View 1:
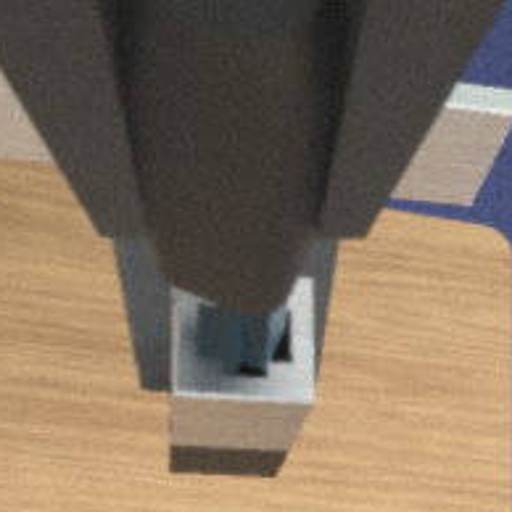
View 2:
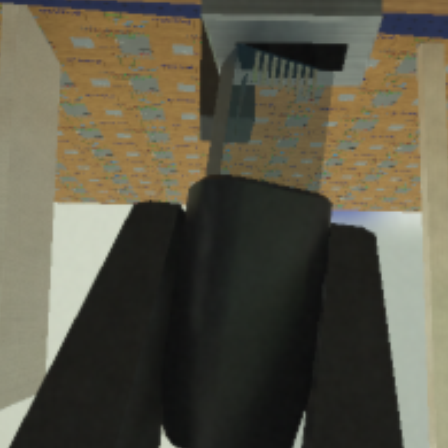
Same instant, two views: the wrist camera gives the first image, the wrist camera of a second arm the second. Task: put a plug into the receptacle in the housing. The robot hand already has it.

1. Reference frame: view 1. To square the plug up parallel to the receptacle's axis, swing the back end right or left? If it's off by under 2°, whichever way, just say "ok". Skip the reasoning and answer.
right
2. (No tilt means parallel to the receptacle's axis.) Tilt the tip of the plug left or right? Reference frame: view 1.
Left
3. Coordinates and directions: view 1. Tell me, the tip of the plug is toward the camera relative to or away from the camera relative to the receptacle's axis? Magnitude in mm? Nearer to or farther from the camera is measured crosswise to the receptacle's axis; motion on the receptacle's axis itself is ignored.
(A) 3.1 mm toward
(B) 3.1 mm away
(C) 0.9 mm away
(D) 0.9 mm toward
D
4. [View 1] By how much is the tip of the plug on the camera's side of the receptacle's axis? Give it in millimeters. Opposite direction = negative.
0.9
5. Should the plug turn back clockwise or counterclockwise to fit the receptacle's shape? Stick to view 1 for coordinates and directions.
counterclockwise
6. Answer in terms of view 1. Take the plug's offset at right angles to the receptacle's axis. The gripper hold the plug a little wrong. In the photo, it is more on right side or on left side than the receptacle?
Left side
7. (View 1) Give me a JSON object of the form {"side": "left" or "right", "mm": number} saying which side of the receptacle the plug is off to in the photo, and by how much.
{"side": "left", "mm": 1.5}
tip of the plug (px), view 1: (233, 333)
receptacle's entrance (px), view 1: (245, 333)
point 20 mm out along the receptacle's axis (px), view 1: (272, 219)
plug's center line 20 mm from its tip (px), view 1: (232, 215)
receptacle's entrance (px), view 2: (292, 57)
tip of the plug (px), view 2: (277, 66)
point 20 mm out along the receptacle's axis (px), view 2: (291, 228)
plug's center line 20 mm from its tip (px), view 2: (254, 235)
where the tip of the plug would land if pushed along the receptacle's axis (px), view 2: (277, 59)
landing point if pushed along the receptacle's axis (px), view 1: (232, 337)
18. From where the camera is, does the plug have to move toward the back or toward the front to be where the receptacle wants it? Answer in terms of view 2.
front
